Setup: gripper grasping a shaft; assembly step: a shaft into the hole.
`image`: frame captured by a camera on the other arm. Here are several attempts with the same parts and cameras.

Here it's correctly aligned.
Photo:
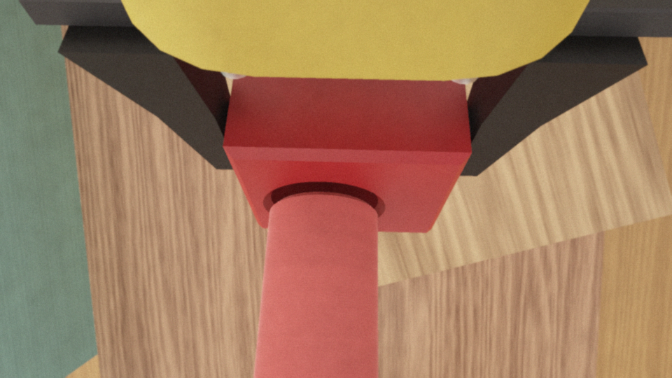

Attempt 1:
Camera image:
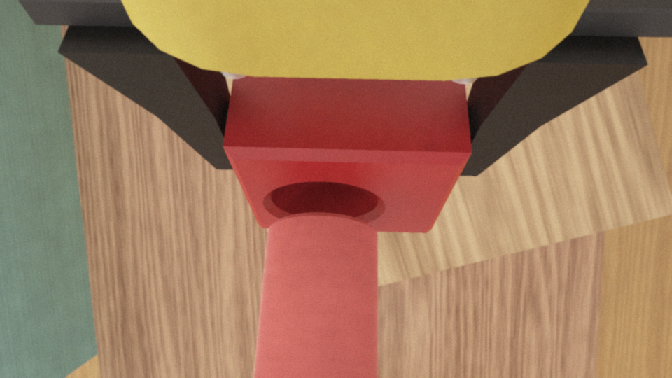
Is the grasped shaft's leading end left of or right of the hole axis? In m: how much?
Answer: 0.0000 m

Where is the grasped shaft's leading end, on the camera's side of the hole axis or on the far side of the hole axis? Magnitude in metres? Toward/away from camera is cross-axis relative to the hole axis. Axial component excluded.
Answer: 0.0000 m

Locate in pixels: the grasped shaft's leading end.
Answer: x=323, y=230

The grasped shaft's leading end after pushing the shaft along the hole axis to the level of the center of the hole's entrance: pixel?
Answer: x=324, y=207

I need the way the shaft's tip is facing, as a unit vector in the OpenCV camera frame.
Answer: [0.03, -0.91, 0.41]

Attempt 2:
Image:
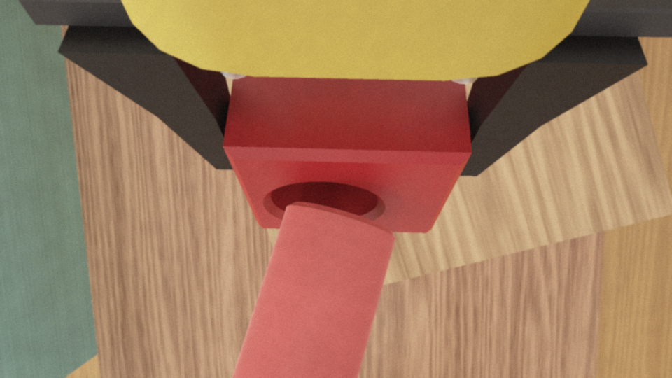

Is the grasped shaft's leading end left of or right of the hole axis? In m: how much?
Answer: Right, 0.0051 m

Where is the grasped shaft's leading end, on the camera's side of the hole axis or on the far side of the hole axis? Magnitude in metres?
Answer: Camera's side, 0.0052 m

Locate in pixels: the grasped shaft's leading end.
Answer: x=342, y=218

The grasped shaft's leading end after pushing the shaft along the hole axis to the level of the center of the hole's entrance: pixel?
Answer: x=342, y=201

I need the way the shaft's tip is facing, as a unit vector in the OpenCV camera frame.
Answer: [0.28, -0.94, 0.19]

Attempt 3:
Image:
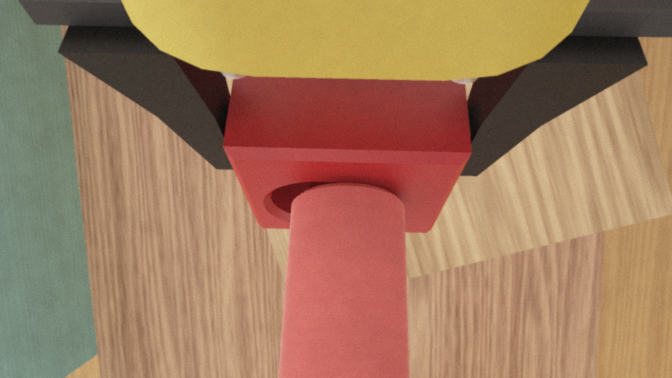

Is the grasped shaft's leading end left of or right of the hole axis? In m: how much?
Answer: Right, 0.0065 m

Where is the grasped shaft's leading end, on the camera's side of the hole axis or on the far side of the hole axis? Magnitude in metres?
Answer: Camera's side, 0.0062 m

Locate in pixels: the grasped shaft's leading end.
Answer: x=348, y=204

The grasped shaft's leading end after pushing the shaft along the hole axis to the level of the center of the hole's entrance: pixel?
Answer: x=348, y=199

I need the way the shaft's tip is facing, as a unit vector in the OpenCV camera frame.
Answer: [0.03, -0.91, 0.41]

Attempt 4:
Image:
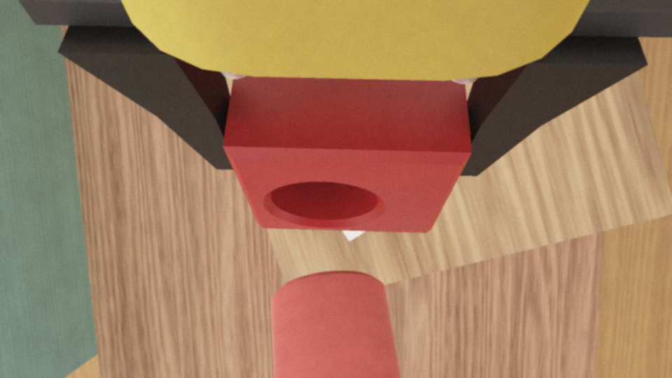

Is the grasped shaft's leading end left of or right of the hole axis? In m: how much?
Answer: Right, 0.0020 m

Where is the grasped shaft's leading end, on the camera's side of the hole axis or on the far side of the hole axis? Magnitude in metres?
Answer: Far side, 0.0016 m

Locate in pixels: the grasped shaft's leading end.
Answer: x=327, y=291

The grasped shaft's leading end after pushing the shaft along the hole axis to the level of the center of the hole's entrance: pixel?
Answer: x=331, y=209

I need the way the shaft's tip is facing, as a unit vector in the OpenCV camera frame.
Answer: [-0.11, -0.84, 0.53]

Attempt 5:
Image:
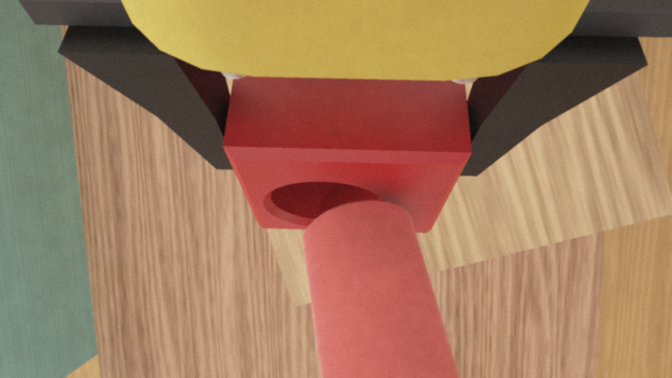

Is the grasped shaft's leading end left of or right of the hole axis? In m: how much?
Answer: Right, 0.0092 m

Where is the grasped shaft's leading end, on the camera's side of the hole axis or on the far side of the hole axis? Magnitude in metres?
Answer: Camera's side, 0.0017 m

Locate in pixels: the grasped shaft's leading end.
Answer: x=356, y=229

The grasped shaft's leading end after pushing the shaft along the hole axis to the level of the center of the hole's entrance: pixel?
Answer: x=357, y=206

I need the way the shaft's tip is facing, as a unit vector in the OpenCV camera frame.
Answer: [-0.16, -0.80, 0.58]

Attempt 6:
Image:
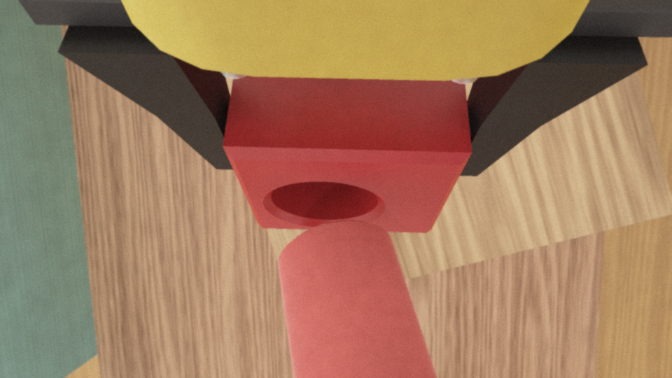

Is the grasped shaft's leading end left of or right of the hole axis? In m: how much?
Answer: Right, 0.0034 m

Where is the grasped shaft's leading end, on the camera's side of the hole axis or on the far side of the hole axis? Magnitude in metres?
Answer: Camera's side, 0.0046 m

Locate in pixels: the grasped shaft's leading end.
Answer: x=334, y=251

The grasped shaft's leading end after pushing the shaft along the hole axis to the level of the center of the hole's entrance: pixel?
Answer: x=336, y=201

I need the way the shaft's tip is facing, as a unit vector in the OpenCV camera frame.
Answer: [-0.20, -0.76, 0.62]

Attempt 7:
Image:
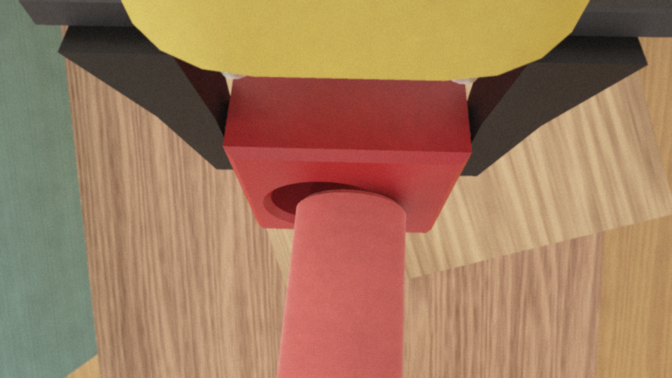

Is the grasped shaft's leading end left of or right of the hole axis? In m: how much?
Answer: Right, 0.0075 m

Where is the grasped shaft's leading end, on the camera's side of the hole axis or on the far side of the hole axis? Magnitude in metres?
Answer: Camera's side, 0.0020 m

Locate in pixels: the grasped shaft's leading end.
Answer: x=351, y=208

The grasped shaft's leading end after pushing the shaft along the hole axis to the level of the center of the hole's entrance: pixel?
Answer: x=351, y=205

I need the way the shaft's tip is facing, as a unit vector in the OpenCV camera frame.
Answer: [0.08, -0.92, 0.39]
